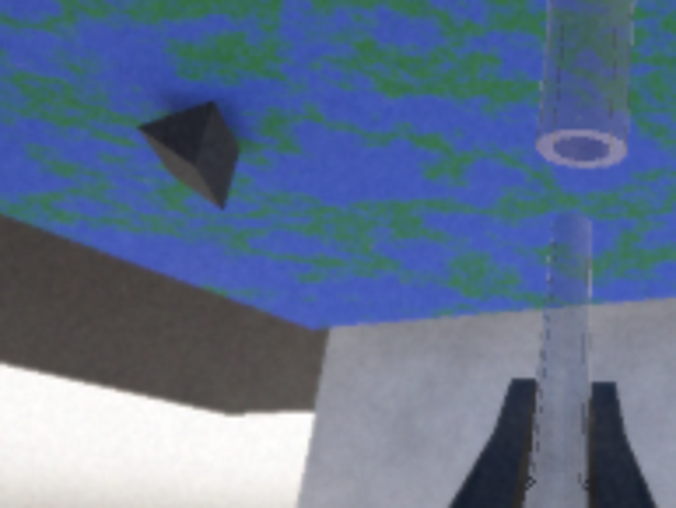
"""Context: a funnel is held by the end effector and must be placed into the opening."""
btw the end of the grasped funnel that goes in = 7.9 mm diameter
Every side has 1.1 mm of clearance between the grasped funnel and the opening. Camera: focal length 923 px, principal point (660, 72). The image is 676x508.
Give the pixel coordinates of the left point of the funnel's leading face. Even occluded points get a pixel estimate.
(552, 222)
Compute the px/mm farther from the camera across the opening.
2.4
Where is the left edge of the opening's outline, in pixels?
(552, 147)
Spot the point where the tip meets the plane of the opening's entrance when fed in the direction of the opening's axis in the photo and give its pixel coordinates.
(579, 126)
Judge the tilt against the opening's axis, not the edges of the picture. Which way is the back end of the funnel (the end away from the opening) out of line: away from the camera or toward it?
Toward it
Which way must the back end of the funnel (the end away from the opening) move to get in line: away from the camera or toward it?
Away from the camera
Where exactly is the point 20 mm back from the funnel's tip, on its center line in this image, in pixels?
(565, 345)
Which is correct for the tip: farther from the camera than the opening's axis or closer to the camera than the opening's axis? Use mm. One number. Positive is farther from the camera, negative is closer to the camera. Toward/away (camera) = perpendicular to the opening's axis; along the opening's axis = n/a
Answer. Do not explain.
-8.8
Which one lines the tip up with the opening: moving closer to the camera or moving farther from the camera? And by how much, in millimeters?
8.8 mm farther
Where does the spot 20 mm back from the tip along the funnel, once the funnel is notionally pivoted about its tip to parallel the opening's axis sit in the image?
(563, 352)
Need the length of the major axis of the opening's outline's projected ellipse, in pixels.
57
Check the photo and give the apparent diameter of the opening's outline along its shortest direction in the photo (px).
24
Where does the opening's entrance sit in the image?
(581, 149)
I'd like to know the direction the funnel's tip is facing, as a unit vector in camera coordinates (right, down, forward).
[-0.01, -0.77, 0.64]
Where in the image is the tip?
(572, 223)
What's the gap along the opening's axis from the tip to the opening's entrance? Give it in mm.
16.9 mm
